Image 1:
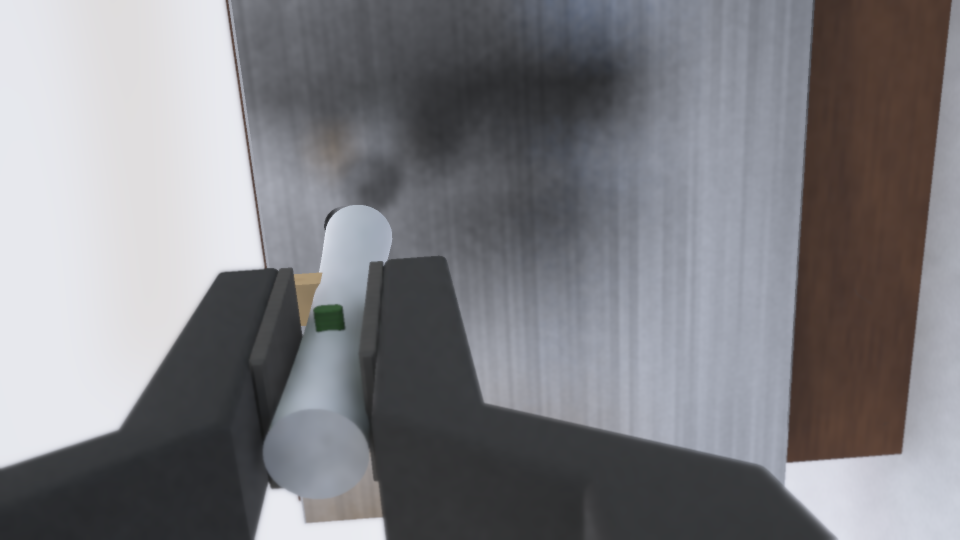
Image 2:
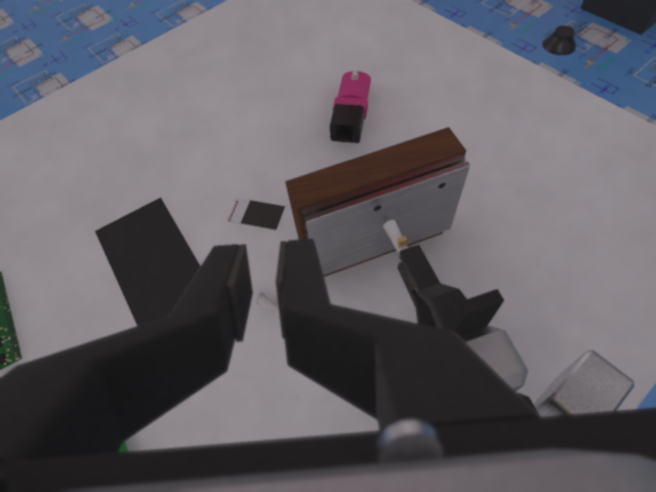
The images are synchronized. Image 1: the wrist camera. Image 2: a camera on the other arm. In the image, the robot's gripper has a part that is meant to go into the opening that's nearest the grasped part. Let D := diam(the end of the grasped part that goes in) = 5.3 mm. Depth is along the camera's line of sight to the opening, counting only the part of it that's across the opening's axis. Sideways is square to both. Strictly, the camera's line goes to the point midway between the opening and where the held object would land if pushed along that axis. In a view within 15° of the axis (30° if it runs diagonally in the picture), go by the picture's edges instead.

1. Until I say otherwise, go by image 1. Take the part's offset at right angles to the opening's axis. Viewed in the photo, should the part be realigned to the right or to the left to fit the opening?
Left

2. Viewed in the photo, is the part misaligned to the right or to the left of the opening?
Right

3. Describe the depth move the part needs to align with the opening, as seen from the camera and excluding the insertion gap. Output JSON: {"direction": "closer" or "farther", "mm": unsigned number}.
{"direction": "farther", "mm": 3.4}

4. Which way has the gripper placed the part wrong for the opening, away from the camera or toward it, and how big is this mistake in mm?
Toward the camera, 3.4 mm.

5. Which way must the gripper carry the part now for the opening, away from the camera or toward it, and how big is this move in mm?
Away from the camera, 3.4 mm.
